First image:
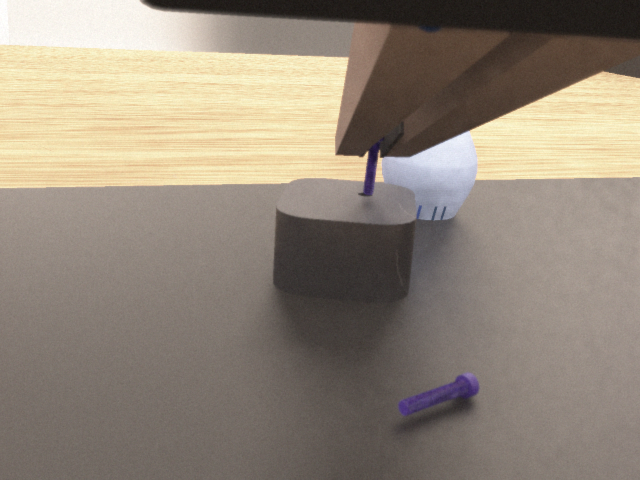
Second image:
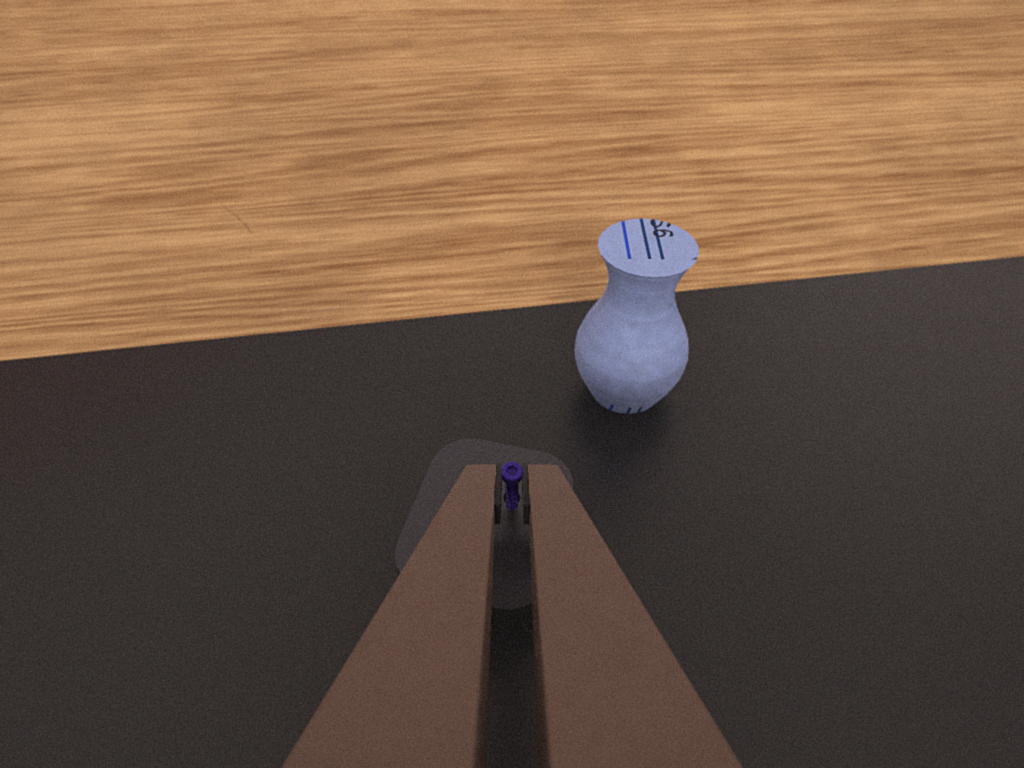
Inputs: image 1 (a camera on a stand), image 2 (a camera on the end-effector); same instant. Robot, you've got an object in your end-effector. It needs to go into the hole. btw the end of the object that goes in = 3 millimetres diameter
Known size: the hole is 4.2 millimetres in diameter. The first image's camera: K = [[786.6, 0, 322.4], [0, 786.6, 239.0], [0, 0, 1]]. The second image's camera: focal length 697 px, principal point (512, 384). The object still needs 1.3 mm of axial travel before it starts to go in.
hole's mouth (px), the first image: (365, 194)
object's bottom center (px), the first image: (368, 192)
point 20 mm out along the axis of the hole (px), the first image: (371, 123)
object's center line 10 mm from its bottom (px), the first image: (372, 159)
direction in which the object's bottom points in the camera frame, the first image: [-0.09, 0.87, 0.48]
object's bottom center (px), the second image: (512, 504)
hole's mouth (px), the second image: (511, 497)
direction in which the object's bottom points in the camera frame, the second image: [0.00, 0.54, 0.84]
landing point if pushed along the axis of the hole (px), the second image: (512, 507)
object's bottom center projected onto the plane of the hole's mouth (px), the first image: (367, 197)

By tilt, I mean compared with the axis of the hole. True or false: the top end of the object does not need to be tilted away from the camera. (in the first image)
False

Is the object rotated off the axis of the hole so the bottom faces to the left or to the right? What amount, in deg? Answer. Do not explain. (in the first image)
2.6 degrees left

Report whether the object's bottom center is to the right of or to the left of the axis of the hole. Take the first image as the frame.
right

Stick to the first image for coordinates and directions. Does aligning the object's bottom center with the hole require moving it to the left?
yes

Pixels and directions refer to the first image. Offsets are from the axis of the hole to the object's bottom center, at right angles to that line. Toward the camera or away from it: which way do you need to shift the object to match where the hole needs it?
Away
